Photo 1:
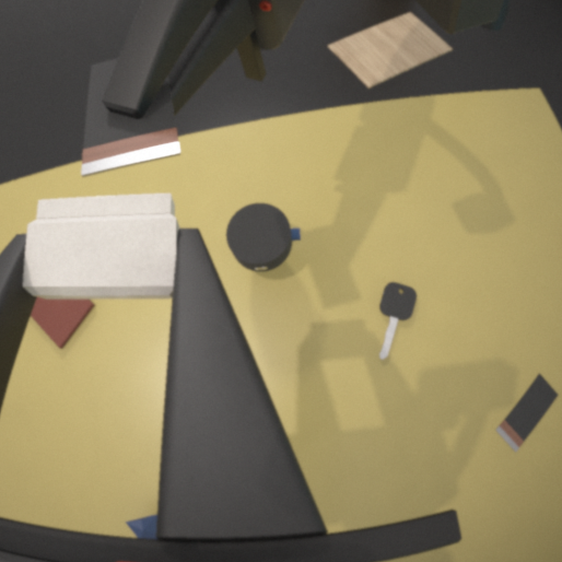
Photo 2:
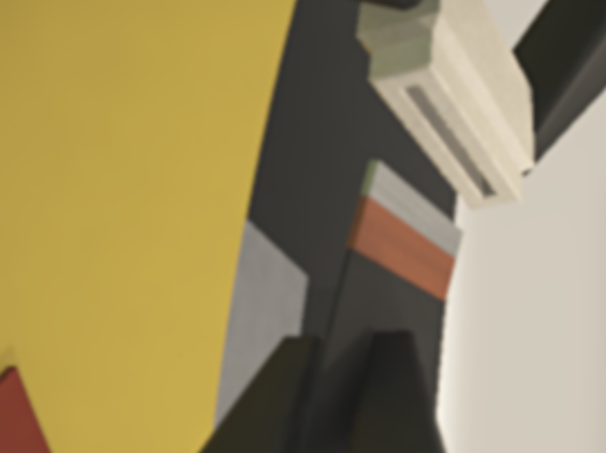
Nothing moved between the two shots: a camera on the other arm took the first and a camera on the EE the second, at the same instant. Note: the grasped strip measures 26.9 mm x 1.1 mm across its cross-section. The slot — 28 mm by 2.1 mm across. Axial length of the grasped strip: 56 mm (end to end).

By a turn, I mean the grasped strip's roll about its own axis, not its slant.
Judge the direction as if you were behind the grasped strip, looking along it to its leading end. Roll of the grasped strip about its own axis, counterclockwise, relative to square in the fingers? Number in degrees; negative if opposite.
+11
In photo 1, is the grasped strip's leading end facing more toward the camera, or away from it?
Toward
